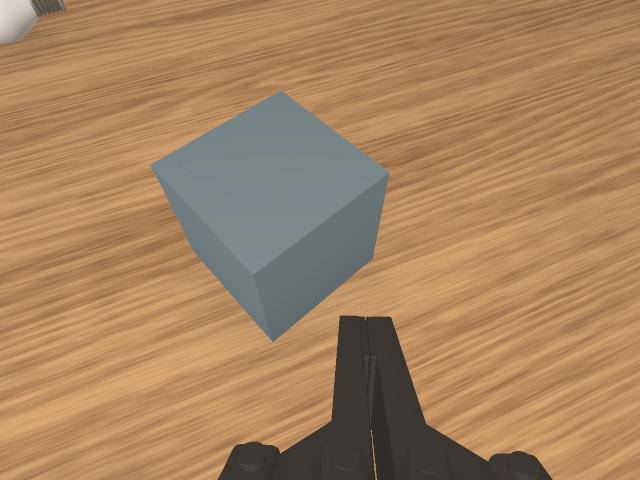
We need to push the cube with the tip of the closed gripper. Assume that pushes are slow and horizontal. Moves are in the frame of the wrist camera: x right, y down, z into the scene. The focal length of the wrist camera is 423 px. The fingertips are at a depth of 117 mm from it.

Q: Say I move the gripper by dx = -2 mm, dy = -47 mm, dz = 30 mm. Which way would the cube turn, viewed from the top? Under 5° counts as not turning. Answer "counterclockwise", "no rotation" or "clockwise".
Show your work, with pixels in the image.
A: The push goes from [363, 350] to [347, 192].
In the image, it goes mostly up.
The center of mass is at [276, 218]. Projected to the push's height, it's at [271, 183].
The push's line passes right of the center of mass.
Pushing up, right of the center of mass, turns it counterclockwise.
Answer: counterclockwise

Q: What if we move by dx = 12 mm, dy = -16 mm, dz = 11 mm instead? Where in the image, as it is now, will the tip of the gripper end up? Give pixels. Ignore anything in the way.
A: [397, 289]

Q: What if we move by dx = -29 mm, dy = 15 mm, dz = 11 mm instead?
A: [262, 390]
